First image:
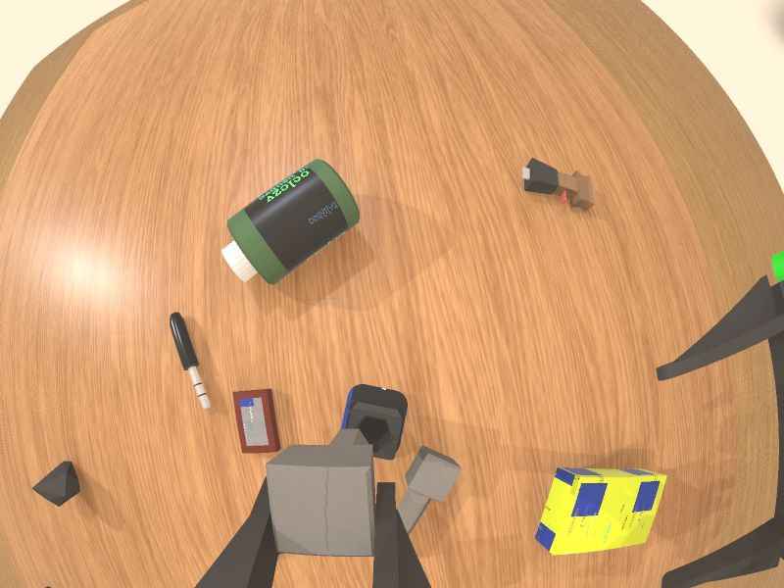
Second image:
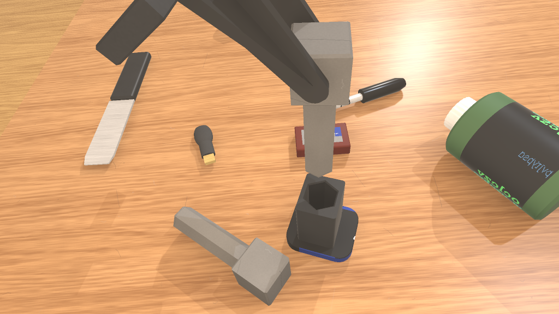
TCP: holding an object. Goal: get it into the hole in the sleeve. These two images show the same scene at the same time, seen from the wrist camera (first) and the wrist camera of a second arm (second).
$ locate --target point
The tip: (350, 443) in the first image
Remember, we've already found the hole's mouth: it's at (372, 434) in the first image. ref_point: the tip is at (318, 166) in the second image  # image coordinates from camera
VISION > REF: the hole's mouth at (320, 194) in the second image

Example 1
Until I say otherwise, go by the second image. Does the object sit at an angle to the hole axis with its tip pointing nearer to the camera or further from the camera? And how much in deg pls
0 deg
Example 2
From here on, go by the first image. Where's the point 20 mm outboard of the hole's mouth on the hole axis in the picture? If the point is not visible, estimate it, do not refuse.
(372, 443)
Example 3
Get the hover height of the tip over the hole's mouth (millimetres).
13.4 mm
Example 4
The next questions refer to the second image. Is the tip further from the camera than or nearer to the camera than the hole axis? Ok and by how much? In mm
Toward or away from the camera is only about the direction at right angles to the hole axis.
further, 9.8 mm
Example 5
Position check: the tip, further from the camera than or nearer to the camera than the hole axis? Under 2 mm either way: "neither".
further
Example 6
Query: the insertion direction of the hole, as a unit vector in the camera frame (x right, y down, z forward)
[0.08, 0.63, 0.77]
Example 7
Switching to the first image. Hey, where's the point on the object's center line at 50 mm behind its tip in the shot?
(336, 477)
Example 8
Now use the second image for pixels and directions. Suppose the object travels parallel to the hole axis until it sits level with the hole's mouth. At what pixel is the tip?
(318, 180)
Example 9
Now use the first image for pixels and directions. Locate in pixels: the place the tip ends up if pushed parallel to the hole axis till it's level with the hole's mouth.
(352, 437)
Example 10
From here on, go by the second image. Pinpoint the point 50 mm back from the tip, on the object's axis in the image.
(319, 96)
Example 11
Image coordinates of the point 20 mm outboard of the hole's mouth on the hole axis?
(321, 173)
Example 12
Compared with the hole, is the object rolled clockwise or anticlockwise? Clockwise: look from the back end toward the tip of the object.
anticlockwise
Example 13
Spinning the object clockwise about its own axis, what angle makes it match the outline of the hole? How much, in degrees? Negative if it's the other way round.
14
